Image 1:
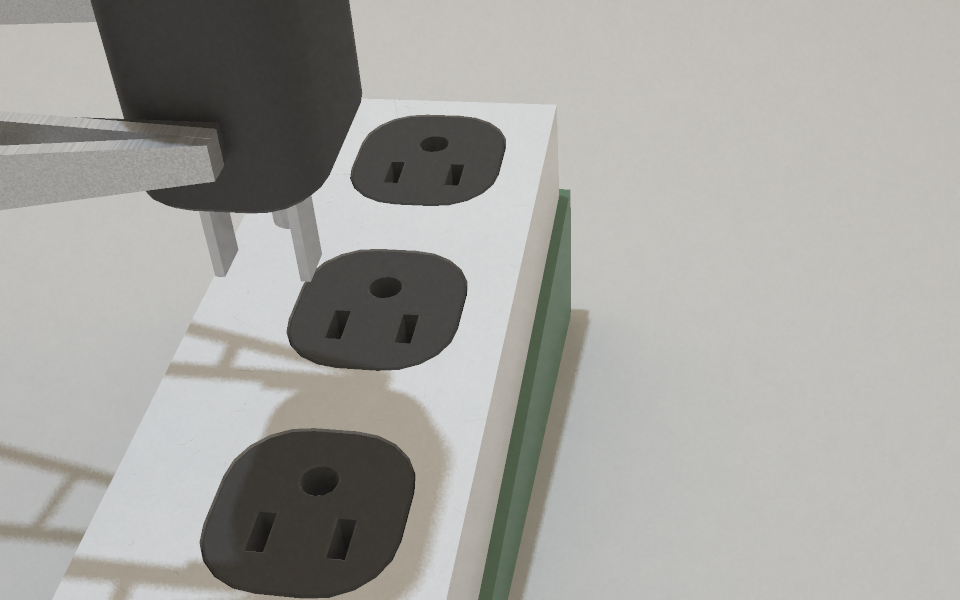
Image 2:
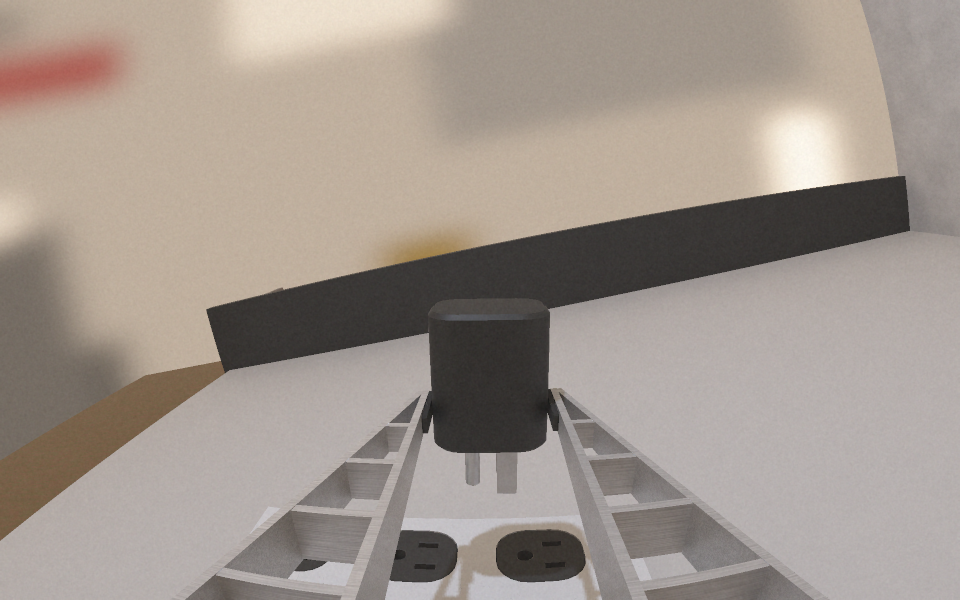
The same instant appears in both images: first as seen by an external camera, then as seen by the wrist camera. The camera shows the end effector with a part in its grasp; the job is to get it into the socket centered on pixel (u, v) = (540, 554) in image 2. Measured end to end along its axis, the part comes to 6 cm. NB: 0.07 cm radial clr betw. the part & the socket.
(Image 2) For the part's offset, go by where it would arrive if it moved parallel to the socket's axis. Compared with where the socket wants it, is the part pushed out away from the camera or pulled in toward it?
Pulled in
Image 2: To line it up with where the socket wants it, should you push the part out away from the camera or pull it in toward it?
Push out
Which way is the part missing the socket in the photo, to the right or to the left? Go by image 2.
It's missing it to the left.
